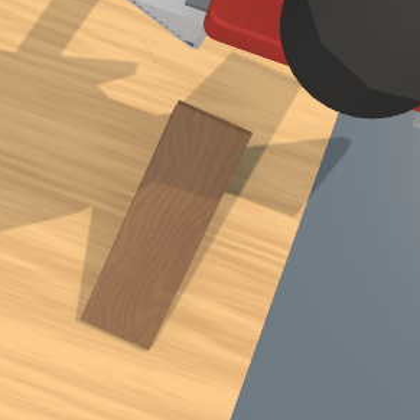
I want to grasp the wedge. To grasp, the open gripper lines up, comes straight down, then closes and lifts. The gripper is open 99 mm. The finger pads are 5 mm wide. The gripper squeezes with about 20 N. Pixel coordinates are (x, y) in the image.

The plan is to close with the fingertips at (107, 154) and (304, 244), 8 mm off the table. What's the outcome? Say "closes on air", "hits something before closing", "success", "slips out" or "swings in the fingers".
success
